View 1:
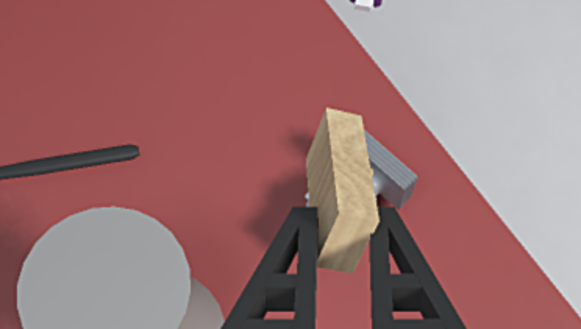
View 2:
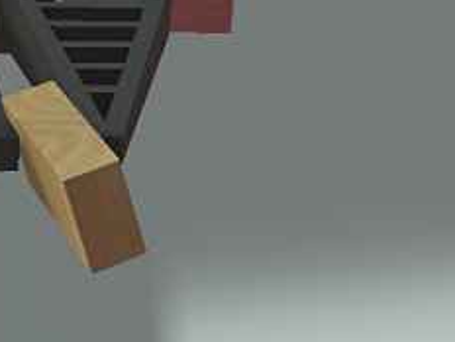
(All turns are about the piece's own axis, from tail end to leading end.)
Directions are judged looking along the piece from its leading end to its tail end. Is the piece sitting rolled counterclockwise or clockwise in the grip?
Counterclockwise

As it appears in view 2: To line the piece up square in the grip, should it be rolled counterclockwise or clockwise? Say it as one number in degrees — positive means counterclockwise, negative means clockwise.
-19

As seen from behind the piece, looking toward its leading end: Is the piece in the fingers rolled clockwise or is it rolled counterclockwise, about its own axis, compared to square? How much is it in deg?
19 deg clockwise

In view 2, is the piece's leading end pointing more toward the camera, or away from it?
Toward

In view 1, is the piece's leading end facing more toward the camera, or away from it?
Away
